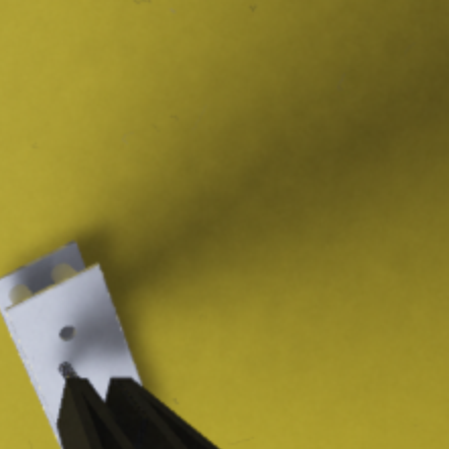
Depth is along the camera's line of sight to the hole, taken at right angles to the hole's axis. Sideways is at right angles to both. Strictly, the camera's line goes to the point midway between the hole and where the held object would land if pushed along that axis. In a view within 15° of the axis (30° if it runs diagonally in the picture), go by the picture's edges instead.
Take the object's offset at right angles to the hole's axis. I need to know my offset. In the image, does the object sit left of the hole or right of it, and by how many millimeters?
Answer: Left of it, 5 mm
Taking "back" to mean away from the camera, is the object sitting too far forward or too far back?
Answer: too far back
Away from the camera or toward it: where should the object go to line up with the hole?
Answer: Toward it
